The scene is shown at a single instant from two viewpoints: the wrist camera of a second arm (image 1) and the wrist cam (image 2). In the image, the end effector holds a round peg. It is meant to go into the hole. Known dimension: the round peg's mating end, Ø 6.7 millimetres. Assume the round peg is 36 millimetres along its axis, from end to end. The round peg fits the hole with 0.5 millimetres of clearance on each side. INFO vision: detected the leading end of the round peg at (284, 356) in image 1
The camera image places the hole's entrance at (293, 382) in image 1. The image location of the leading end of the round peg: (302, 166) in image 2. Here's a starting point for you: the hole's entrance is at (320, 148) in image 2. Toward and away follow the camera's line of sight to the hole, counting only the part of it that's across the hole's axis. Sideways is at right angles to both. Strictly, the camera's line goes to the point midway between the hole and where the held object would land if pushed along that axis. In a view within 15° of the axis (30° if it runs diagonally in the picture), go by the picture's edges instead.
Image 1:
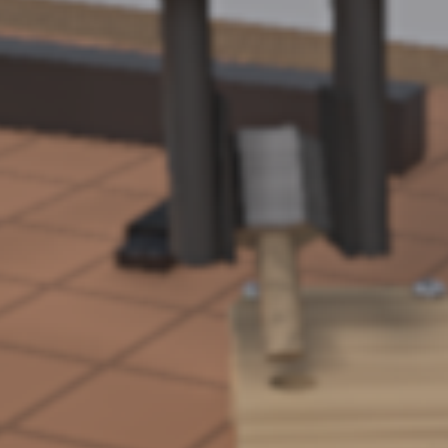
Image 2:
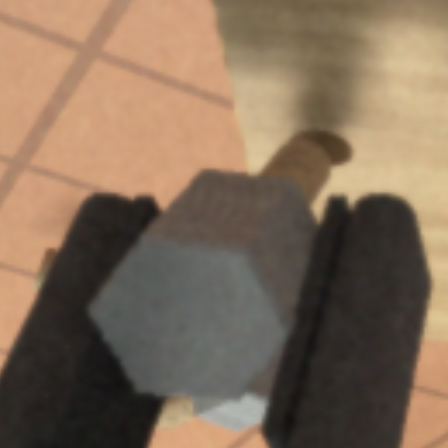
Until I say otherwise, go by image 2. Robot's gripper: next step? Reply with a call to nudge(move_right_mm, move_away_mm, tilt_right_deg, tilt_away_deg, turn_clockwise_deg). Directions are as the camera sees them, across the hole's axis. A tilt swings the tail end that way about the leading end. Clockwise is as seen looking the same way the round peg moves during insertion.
nudge(1.5, 1.5, 9, 32, 0)
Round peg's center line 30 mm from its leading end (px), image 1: (269, 176)
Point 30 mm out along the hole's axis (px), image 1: (291, 202)
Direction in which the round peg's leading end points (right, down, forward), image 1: [0.11, 0.98, -0.15]
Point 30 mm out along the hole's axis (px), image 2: (261, 389)
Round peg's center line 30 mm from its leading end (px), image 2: (211, 292)
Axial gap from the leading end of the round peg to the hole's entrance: 3.8 mm
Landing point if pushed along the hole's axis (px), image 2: (309, 139)
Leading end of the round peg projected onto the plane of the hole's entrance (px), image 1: (285, 378)
